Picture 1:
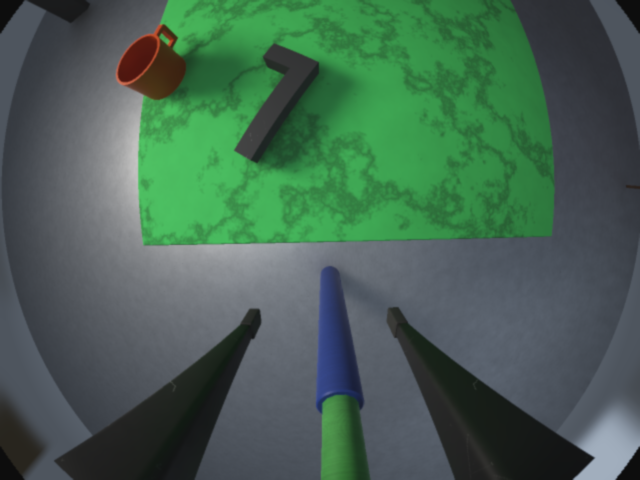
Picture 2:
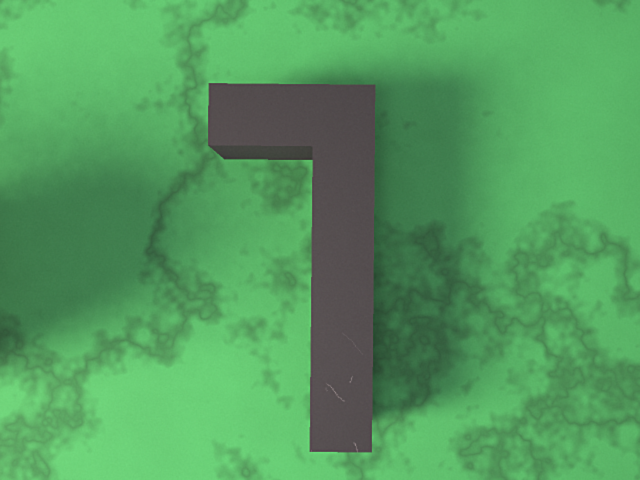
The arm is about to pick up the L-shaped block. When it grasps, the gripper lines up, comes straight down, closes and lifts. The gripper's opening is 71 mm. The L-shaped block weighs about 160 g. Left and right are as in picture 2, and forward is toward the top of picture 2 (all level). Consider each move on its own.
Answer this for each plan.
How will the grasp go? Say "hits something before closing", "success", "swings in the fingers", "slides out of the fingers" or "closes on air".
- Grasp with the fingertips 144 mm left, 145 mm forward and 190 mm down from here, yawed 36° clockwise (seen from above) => success
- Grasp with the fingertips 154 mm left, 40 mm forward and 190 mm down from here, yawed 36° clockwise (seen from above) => closes on air
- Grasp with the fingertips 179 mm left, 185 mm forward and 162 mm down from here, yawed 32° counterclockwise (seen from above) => closes on air
